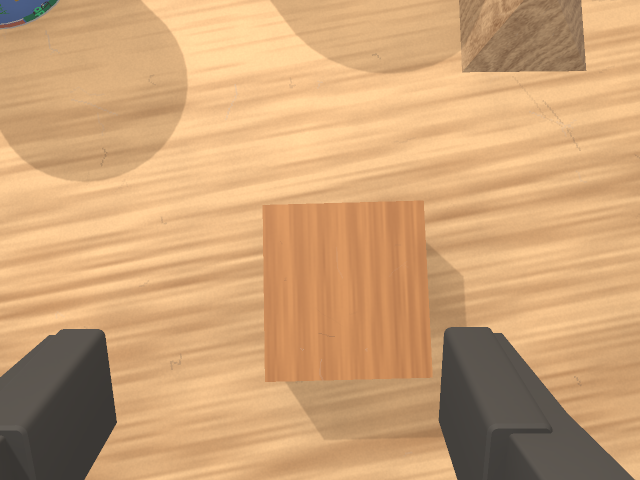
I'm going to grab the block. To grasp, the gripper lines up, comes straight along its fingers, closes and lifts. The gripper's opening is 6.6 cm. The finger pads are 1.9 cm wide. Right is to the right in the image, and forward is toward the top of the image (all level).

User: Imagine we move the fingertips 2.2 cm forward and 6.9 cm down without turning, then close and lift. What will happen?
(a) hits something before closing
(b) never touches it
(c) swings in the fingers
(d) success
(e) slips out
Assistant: a

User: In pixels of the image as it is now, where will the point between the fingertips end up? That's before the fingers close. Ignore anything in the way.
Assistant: [293, 285]

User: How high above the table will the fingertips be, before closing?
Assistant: 1.3 cm

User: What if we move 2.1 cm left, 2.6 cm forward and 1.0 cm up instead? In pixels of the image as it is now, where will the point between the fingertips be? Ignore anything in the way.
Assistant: [164, 241]

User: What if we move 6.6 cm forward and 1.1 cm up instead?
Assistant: [274, 41]

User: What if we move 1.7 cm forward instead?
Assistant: [276, 293]

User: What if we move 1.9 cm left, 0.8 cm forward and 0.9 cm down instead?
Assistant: [194, 335]

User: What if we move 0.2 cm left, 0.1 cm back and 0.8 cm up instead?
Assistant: [263, 390]
